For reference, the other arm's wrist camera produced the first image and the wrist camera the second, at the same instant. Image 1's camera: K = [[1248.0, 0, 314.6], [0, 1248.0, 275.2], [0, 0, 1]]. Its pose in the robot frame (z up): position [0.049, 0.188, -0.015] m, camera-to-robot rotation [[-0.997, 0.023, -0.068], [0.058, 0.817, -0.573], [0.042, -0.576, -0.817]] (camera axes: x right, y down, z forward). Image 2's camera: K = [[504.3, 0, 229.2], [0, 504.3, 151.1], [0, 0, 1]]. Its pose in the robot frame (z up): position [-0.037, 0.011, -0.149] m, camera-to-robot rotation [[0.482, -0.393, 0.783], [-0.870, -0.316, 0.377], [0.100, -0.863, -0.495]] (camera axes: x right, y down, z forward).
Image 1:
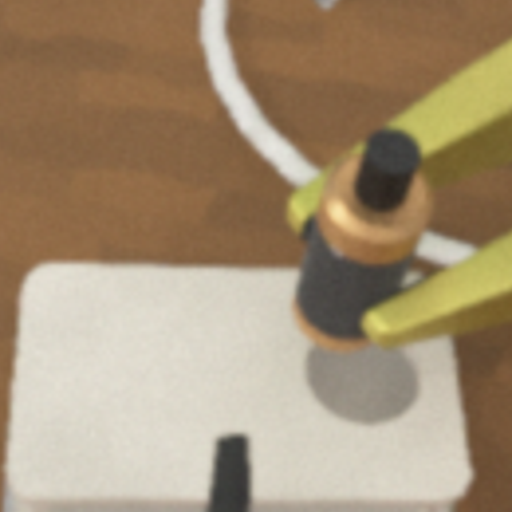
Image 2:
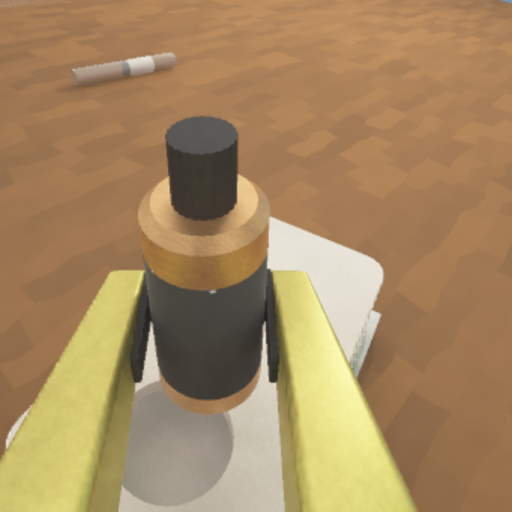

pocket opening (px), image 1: (363, 372)
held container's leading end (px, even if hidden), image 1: (338, 314)
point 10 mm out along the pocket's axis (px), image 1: (371, 348)
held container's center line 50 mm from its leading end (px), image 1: (384, 176)
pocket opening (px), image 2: (172, 435)
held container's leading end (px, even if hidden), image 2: (210, 369)
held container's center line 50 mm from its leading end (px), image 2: (203, 177)
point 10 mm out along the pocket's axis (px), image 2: (171, 411)
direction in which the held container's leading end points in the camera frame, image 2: [0.00, 0.83, 0.56]
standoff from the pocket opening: 17 mm
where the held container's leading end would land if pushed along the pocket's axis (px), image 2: (207, 414)
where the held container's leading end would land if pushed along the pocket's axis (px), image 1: (327, 355)
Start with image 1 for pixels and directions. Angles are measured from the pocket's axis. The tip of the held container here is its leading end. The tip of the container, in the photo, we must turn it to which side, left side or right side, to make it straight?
right
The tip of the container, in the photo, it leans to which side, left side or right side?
left
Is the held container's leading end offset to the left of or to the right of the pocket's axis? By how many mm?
left, 9 mm
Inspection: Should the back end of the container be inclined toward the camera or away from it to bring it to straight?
The back end should be inclined 2° away from the camera.
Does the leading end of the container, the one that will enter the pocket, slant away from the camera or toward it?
away
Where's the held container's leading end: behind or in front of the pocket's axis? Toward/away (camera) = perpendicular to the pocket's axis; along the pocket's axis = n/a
behind
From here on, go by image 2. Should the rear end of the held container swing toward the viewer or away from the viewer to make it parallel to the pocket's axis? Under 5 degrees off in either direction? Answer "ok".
ok
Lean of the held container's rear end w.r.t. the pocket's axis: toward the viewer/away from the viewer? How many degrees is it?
away, 1 degree
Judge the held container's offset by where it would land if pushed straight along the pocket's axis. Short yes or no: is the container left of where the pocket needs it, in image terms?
No
